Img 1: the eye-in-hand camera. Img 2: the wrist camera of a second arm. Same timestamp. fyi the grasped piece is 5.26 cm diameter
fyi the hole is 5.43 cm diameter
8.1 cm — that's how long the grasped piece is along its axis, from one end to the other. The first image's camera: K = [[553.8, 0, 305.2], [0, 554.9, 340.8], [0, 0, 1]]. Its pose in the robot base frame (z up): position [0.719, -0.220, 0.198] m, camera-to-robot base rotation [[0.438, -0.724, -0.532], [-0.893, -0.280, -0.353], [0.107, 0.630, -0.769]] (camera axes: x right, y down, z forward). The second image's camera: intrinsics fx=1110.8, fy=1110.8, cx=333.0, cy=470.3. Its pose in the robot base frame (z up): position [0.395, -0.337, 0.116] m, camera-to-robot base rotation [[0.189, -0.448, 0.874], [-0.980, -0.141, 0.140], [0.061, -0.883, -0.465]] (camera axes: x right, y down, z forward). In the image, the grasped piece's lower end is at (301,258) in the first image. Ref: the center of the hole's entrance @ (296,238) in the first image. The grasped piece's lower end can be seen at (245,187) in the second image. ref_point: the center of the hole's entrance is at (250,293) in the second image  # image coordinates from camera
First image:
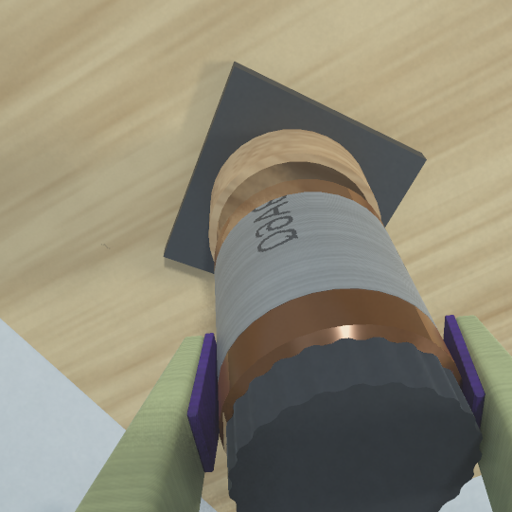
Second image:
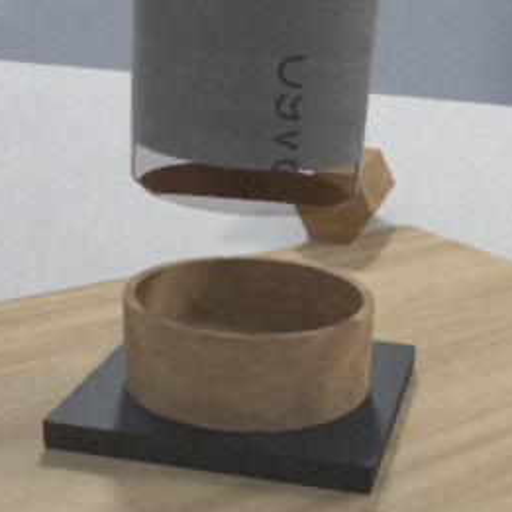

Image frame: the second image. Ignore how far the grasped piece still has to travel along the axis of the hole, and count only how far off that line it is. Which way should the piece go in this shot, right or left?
It should go right.
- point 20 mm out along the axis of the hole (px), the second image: (252,209)
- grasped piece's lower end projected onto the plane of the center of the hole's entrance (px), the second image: (242,284)
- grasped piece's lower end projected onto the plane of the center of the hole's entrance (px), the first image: (294,222)
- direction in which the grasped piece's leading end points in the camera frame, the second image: [-0.10, 0.88, 0.46]
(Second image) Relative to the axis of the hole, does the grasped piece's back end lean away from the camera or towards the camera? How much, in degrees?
0°
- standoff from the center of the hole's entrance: 23.5 mm
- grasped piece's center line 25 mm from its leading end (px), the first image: (313,307)
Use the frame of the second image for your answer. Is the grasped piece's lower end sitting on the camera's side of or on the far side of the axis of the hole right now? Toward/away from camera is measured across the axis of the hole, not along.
far side
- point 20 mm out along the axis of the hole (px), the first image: (302,269)
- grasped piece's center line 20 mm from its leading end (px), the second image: (250,98)
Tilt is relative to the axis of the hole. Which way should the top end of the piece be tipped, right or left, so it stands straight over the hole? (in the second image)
It should be tipped left.
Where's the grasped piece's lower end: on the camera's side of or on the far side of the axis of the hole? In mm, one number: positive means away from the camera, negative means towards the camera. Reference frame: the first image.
-6.1
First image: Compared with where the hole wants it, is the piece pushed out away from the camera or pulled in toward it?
Pulled in
